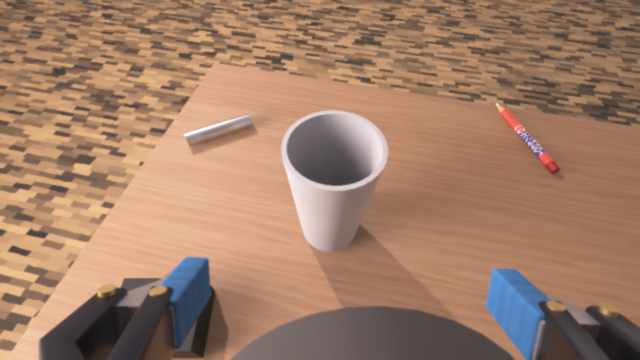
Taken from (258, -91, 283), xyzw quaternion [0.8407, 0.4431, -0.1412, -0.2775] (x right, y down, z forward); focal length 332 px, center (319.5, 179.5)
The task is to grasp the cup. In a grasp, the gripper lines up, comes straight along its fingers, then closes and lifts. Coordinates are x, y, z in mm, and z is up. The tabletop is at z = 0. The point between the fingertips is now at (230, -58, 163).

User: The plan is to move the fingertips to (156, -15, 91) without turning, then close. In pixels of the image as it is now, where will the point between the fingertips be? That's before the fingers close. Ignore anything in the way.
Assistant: (324, 196)

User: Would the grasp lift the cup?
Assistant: No

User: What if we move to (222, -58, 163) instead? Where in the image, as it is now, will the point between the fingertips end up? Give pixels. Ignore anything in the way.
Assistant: (335, 265)

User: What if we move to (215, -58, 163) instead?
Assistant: (324, 251)
